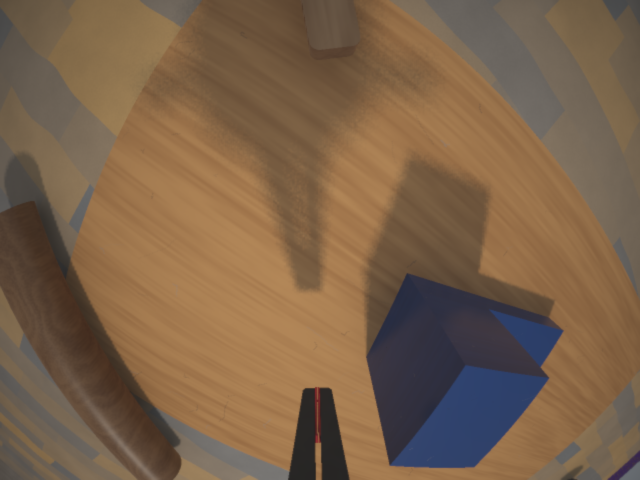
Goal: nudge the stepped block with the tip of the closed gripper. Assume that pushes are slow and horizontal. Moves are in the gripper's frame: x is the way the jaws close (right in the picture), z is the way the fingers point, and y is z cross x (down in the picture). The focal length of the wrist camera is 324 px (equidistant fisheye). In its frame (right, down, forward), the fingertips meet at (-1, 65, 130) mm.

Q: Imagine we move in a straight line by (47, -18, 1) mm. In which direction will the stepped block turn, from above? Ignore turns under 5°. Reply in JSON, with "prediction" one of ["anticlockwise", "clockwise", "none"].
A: {"prediction": "clockwise"}

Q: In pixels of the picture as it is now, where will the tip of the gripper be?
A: (428, 352)

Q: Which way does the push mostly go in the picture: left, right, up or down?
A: right
